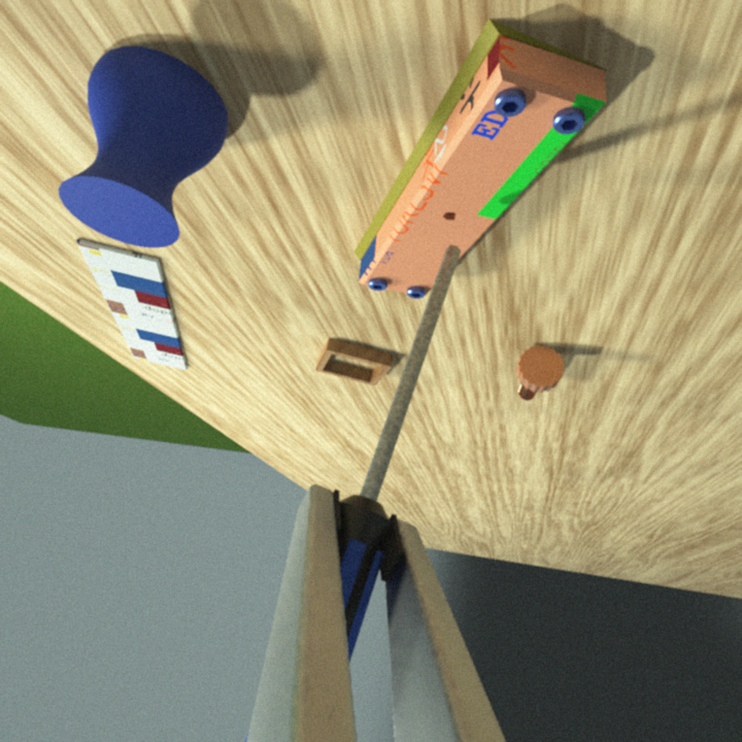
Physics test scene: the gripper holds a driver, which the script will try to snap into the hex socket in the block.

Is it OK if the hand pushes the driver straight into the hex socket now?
Not yet. Swing the driver's back end 14° right and 6° away from the camera, pivoting on its tip. Twist it 3° counterclockwise, as seen from its back end. Shift the driver 1 mm left and 2 mm away from the camera. Then slide it straight in.
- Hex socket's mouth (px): (450, 216)
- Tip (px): (453, 249)
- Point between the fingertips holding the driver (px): (358, 515)
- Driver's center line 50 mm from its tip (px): (397, 414)
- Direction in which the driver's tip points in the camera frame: [0.32, -0.86, 0.38]
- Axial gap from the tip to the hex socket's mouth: 12 mm
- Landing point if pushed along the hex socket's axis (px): (455, 212)
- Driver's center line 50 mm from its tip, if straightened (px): (447, 429)
